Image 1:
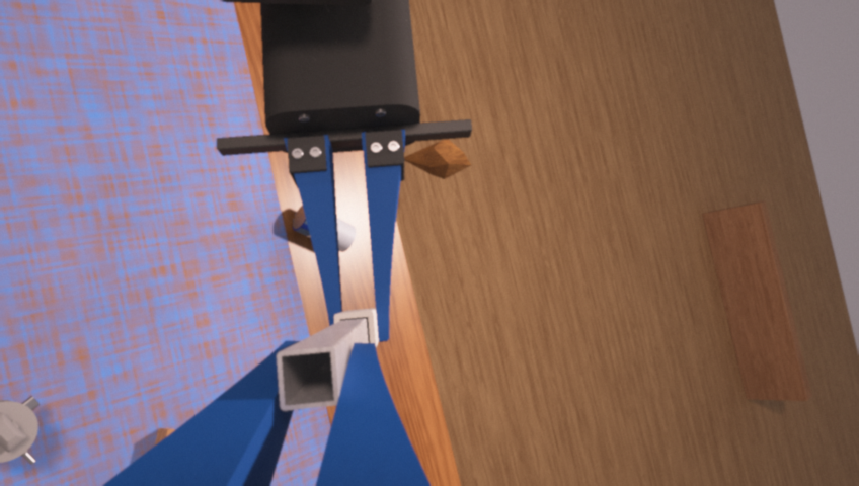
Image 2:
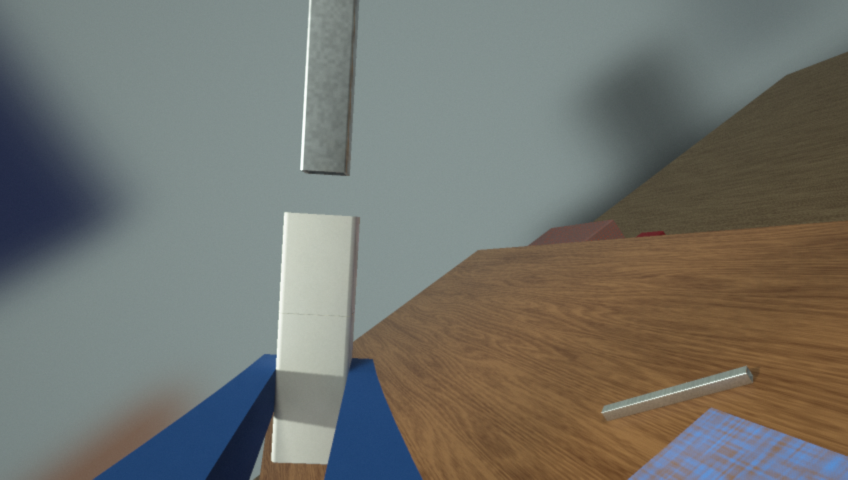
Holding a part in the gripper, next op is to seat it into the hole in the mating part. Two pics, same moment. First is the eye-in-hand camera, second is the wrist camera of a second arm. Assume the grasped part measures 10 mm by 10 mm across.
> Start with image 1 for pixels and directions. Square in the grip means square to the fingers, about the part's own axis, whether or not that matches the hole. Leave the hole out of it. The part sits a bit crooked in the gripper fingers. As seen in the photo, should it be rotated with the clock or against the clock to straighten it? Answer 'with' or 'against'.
with
